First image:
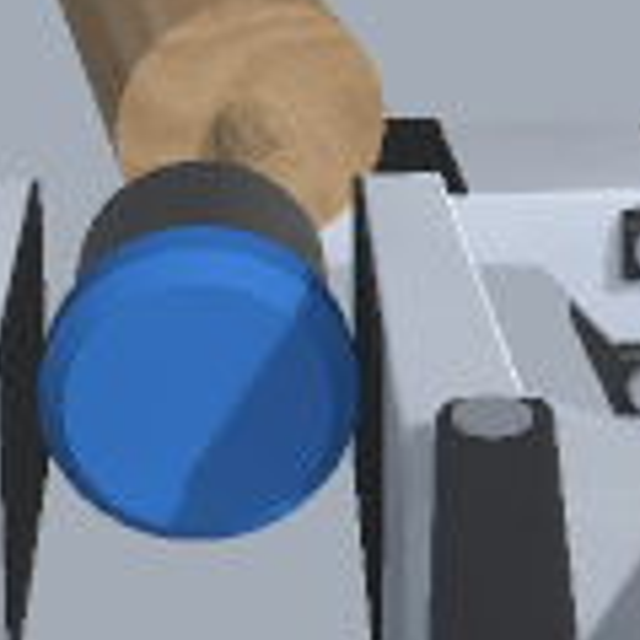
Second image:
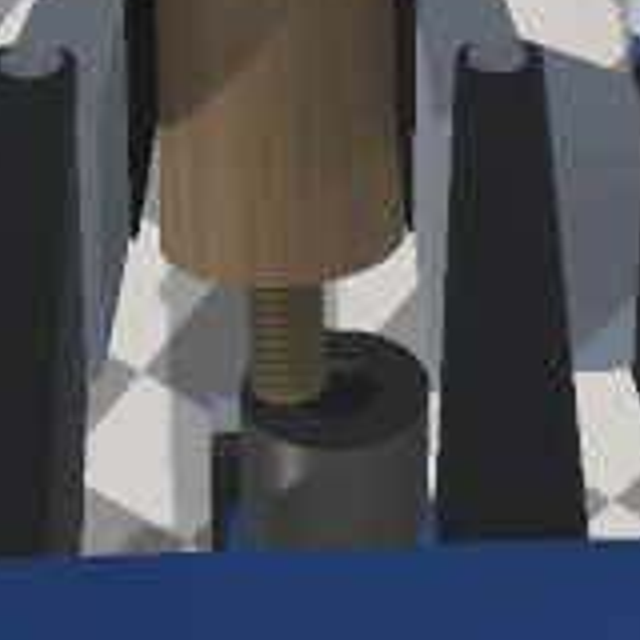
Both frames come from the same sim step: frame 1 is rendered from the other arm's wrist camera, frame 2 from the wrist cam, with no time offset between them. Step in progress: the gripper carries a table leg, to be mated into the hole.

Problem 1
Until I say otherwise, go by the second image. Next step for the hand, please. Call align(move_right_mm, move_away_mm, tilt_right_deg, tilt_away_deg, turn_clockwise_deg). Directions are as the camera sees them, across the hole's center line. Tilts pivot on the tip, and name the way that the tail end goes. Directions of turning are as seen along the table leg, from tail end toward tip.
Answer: align(5.0, 7.4, 2, -11, 0)
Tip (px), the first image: (290, 193)
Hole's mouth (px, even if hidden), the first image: (202, 277)
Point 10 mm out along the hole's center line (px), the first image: (203, 234)
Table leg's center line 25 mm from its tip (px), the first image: (232, 96)
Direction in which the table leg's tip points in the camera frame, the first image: [0.28, 0.32, -0.91]
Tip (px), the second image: (288, 385)
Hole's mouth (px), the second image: (336, 387)
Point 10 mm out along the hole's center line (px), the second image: (336, 309)
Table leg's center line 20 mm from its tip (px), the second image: (282, 200)
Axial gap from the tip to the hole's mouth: 6 mm
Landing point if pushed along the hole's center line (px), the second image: (288, 434)
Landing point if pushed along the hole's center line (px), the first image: (292, 219)

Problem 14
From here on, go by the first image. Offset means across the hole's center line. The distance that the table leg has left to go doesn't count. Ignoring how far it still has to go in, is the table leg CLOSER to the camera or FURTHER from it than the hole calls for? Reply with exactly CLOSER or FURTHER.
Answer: CLOSER

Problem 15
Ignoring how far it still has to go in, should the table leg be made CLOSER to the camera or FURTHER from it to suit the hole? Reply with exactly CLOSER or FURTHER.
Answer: FURTHER

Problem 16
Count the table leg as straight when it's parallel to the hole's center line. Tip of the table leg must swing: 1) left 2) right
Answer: 1

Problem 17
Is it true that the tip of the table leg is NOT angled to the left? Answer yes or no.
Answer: yes

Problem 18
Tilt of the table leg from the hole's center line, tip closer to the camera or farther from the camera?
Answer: Farther

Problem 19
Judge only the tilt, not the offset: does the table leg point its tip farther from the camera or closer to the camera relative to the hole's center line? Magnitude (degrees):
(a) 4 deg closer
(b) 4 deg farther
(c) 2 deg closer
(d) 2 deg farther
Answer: d
